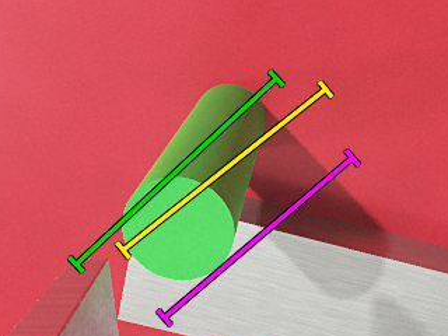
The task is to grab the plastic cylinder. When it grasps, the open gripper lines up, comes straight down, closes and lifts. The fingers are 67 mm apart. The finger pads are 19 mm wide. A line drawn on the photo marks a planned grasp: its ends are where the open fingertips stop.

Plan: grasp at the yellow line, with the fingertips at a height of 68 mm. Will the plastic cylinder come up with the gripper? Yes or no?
Yes
